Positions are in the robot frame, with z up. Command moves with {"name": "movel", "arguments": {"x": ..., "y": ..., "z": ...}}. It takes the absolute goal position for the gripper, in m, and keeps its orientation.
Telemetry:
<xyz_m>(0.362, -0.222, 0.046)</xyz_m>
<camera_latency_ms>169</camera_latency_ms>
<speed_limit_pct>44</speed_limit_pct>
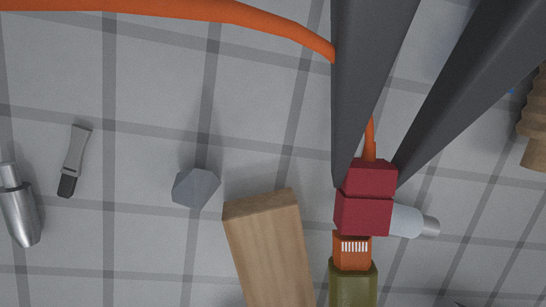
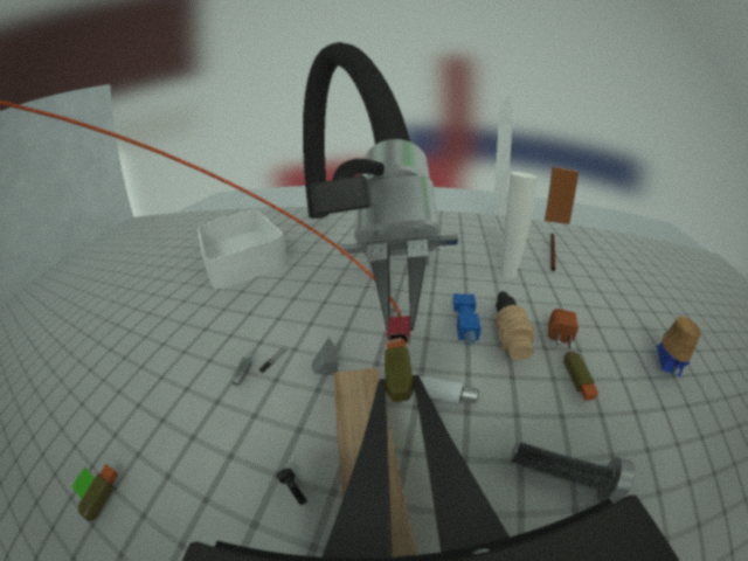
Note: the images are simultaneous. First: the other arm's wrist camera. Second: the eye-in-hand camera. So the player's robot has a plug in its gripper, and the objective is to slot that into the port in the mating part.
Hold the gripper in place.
{"name": "movel", "arguments": {"x": 0.362, "y": -0.222, "z": 0.046}}
